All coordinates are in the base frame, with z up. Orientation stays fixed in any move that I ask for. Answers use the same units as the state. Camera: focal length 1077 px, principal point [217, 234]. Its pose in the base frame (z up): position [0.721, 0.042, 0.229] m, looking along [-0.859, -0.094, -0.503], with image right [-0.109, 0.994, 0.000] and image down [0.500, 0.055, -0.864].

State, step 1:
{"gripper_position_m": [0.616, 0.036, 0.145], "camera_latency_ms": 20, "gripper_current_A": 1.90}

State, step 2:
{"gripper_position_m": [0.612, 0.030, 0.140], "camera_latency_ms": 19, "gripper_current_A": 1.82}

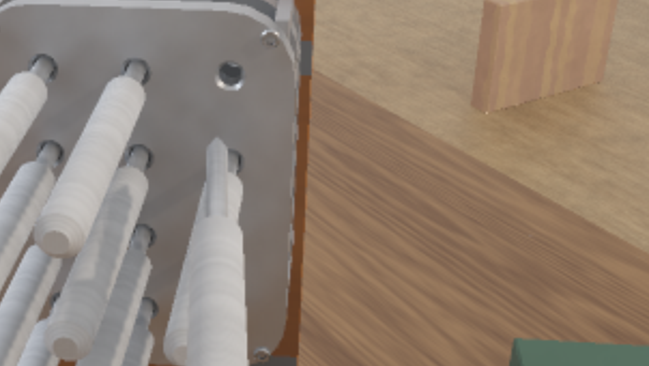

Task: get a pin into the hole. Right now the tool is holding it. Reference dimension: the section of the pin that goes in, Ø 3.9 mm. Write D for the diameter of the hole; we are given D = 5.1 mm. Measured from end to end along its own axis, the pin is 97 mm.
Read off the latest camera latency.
19 ms
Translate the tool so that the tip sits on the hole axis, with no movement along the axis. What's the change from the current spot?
[0.000, 0.000, 0.002]
